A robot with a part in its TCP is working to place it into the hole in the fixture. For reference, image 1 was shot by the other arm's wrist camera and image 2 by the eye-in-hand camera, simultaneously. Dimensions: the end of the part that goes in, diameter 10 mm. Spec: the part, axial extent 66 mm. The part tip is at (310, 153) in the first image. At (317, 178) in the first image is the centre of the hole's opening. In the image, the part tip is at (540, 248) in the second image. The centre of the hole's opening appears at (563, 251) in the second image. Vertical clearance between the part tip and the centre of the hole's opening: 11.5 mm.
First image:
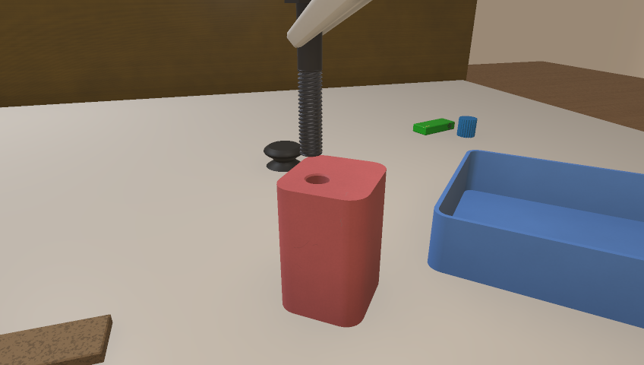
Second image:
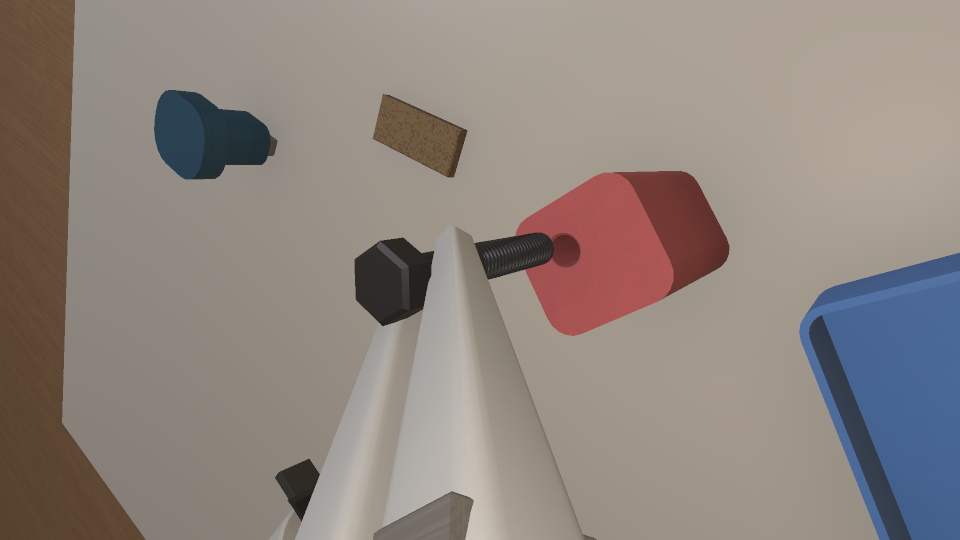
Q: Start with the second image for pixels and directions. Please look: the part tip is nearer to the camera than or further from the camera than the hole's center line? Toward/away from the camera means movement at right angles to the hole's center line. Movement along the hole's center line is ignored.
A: further
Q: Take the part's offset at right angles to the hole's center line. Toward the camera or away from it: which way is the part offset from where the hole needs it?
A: Away
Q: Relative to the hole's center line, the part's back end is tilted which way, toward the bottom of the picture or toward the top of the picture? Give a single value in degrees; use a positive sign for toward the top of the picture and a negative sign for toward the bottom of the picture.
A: 0
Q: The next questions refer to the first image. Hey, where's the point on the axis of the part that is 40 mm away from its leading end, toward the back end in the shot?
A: (309, 54)
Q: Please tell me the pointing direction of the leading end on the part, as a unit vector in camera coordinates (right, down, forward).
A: [0.00, 0.91, 0.40]
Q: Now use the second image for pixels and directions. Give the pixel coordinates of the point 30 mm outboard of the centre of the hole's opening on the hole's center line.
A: (511, 264)
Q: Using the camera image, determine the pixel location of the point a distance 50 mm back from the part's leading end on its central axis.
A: (428, 273)
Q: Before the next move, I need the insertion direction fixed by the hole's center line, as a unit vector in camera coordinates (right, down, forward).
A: [0.59, -0.14, 0.80]
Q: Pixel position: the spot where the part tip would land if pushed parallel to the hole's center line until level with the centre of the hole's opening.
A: (558, 244)
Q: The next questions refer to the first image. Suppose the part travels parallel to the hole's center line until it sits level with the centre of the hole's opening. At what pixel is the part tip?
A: (311, 178)
